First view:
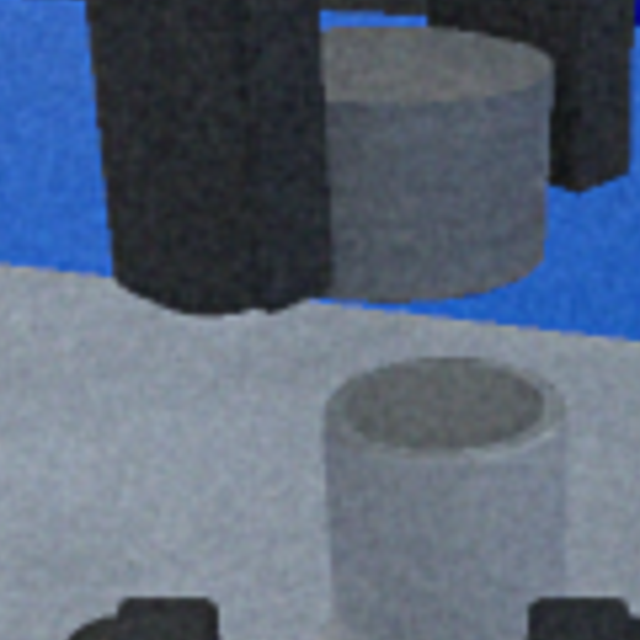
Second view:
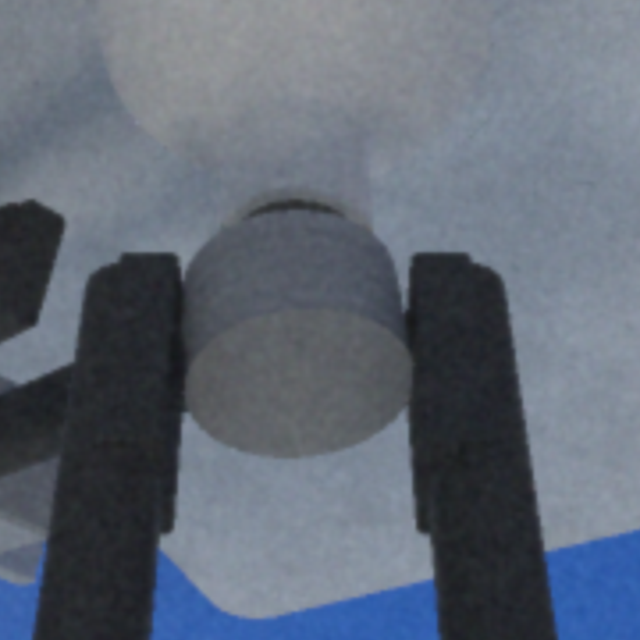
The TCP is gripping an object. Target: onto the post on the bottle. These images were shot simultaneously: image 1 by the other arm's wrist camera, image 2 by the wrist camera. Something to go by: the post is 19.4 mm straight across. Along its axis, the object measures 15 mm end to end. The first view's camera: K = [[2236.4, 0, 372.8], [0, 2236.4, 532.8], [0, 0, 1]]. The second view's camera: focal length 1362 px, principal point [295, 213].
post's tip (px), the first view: [443, 405]
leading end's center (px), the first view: [385, 251]
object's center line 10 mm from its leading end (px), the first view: [386, 124]
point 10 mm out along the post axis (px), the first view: [439, 287]
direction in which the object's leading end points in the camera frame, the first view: [-0.01, 0.91, 0.42]
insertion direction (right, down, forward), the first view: [0.04, 0.88, 0.48]
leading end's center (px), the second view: [289, 287]
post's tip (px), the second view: [295, 246]
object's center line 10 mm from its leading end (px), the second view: [296, 353]
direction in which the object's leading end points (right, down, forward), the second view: [-0.08, -0.68, 0.73]
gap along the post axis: 11.7 mm
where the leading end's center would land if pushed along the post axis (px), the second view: [289, 215]
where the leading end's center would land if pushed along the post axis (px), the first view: [391, 389]
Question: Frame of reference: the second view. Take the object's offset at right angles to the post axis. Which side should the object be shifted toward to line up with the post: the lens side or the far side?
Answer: the far side
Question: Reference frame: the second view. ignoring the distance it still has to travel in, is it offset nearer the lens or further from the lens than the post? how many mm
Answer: nearer the lens, 5.2 mm
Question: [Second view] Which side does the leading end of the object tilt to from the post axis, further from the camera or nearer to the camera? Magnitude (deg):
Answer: further, 0.7°
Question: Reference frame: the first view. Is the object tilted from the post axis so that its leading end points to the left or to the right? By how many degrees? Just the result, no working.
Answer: left, 3.0°
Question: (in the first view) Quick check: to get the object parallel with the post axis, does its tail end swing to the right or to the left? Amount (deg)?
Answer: left, 3.0°
